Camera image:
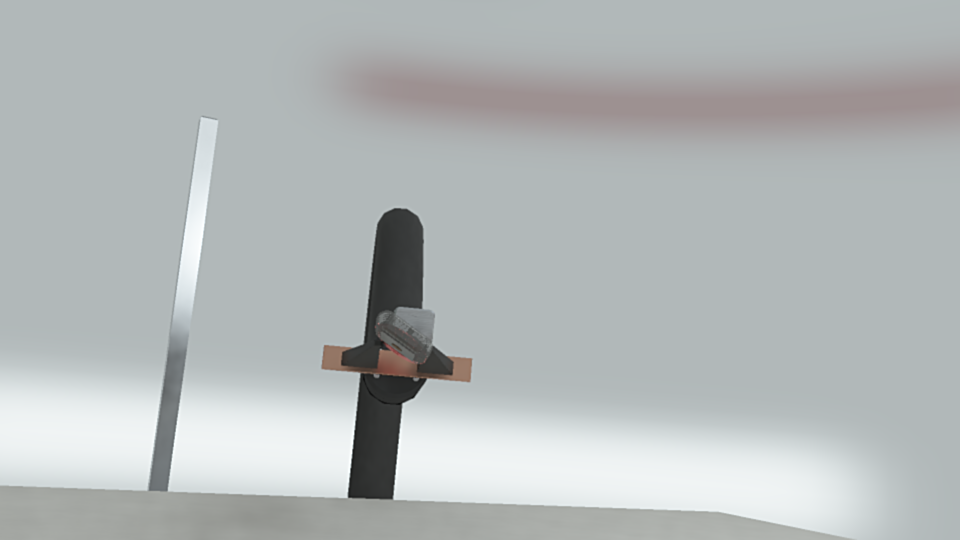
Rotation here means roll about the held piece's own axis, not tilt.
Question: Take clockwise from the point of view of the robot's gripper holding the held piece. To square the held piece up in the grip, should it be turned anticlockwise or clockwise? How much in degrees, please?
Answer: 31° clockwise
